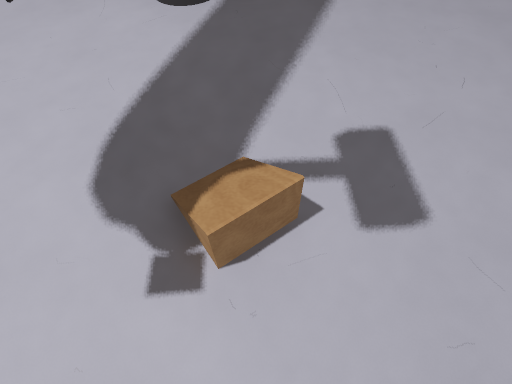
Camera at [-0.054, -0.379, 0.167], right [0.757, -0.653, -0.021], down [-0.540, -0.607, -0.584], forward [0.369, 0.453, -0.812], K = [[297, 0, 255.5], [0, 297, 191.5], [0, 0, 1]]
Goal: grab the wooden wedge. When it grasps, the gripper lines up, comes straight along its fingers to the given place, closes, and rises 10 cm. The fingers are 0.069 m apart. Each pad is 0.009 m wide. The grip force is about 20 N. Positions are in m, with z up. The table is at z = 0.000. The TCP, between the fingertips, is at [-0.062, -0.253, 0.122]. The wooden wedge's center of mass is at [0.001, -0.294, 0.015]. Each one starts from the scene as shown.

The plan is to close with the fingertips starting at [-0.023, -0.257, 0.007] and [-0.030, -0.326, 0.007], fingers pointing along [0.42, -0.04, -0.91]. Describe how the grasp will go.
A finger hits the wooden wedge on the way in.

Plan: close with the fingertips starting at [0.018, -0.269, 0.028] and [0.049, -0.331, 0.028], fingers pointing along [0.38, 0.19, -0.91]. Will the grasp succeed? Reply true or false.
false
